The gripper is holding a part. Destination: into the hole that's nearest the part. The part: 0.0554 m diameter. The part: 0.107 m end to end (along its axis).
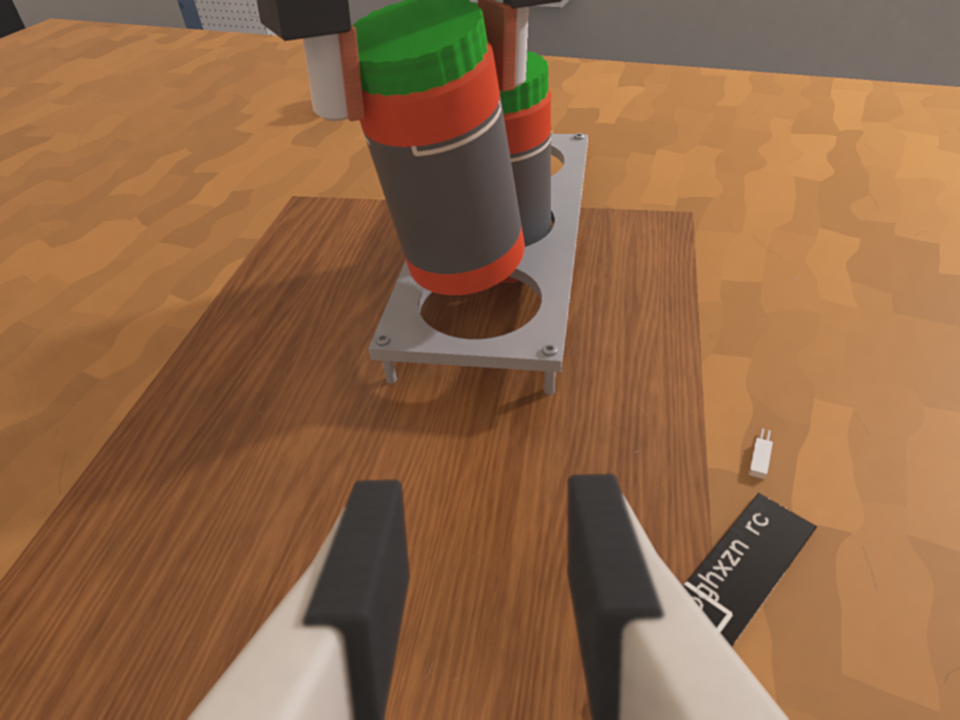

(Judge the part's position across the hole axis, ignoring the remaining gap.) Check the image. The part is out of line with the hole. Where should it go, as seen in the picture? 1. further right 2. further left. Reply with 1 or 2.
1
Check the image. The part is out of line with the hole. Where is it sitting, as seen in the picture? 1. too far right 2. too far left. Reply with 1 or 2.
2
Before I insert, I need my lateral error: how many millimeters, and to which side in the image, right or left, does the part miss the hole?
4.5 mm, left
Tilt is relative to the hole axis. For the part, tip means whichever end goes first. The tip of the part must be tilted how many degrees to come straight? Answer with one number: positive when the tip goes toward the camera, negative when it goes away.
+4.8°
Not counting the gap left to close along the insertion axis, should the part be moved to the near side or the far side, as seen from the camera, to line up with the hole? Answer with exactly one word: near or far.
near
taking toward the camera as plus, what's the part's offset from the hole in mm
-8.2 mm
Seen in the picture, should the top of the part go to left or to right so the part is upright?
right
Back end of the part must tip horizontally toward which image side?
Right
